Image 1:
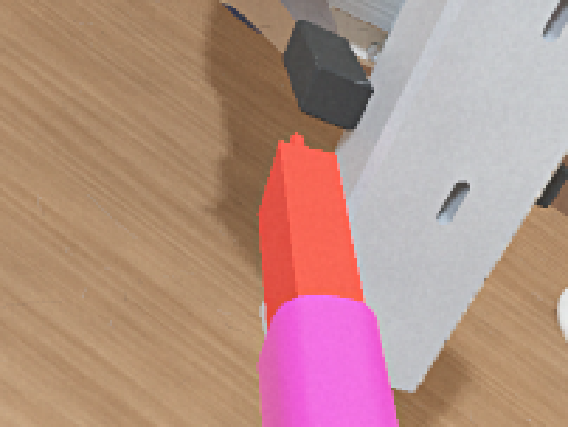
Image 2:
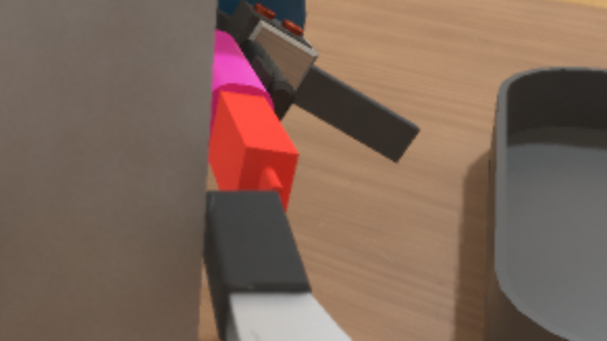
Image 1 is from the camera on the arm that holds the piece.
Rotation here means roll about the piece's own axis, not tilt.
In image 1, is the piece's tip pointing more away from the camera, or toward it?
away

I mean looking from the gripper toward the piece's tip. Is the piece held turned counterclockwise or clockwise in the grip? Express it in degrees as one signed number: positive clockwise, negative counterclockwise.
22

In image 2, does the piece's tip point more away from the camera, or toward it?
toward

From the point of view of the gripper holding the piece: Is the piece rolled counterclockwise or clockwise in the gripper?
clockwise
